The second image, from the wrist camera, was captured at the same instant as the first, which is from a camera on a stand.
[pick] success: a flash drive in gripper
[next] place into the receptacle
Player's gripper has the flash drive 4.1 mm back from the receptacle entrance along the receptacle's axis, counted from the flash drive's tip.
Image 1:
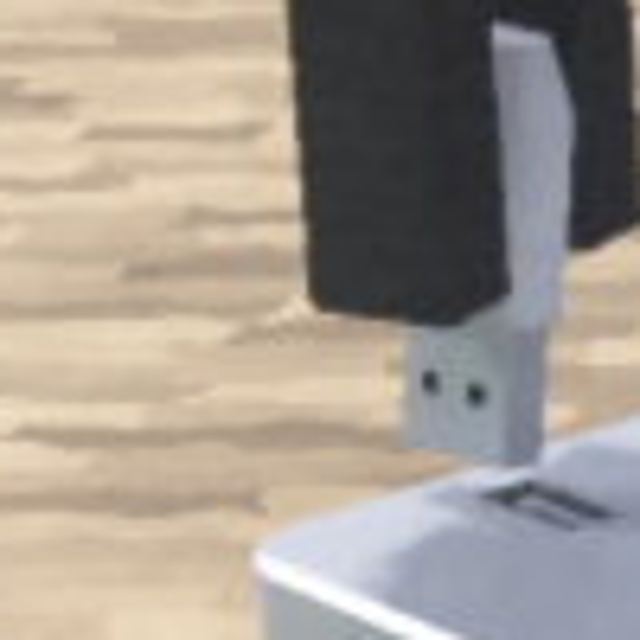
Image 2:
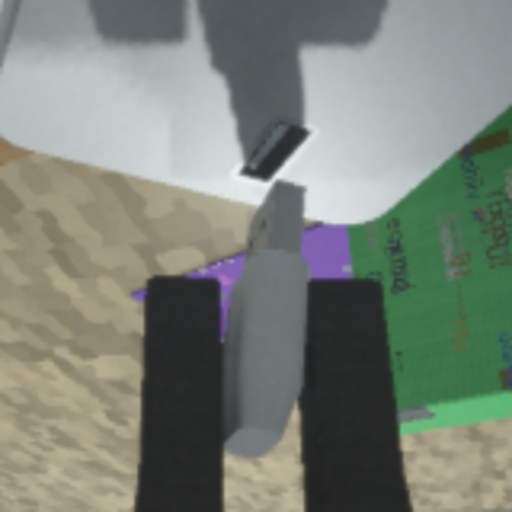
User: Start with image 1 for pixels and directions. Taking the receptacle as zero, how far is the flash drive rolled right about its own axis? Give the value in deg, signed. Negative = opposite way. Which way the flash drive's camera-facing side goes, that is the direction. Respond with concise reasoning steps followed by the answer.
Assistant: Across its tip, its midline runs from [449, 457] to [491, 448]
Matched to the receptacle, that would run from [447, 456] to [493, 449]
So it's rolled about 9° right
Answer: +9

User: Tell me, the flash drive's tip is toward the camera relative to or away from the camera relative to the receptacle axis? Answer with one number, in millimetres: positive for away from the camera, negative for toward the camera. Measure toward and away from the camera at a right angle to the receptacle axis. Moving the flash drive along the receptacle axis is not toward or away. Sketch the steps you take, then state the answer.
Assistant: Image 1: tip at [470, 452], receptacle at [549, 505]
Image 2: tip at [276, 206], receptacle at [273, 153]
Let g be the gap along the axis, d the offset away from image 1's camera, and s the offset to the right in image 1
s ≈ -5.9 mm
In image 1 it looks 4.9 mm out along the axis: 0.94 g + 0.34 d = 4.9
In image 2 it looks 0.1 mm across the axis (right is positive): -0.9 d - 0.44 s = 0.1
Solving: g = 4.2 mm, d = 2.8 mm
Answer: +2.8

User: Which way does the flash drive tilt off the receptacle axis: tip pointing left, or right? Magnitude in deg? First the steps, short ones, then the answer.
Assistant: Tip at [470, 452]
10 mm back along its center line: [476, 333]
If it were straight, that would be at [461, 336]
The difference has a component of 15.2 px right
At about 12.69 px/mm, that's 15.2 / 12.69 = 1.2 mm
Its back end leans asin(1.2 / 10) = 7° that way, so its tip points left
Answer: left, 7 degrees

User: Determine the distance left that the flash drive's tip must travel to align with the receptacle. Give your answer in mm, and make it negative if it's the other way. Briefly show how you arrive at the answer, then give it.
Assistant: Tip at [470, 452], receptacle at [549, 505]
Gap along the axis ≈ 4.1 mm
Pushed straight in, it lands at [474, 500]
Its miss has a component of 74.5 px left
Scale that way ≈ 12.61 px/mm
Offset = 74.5 / 12.61 = 5.9 mm
Answer: -5.9

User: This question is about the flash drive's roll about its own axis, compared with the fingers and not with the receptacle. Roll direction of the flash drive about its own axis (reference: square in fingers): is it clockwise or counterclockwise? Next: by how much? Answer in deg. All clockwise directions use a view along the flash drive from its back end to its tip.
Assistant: clockwise, 13 degrees
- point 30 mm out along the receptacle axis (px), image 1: [523, 154]
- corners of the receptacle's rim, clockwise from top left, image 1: [477, 496], [529, 479], [622, 515], [569, 532]
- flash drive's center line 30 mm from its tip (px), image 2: [255, 404]
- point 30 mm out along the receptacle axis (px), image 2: [283, 359]
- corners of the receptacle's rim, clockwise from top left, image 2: [278, 120], [314, 130], [268, 183], [235, 174]
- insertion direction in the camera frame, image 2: [0.03, -0.88, 0.47]
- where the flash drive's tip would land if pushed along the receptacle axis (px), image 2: [275, 181]
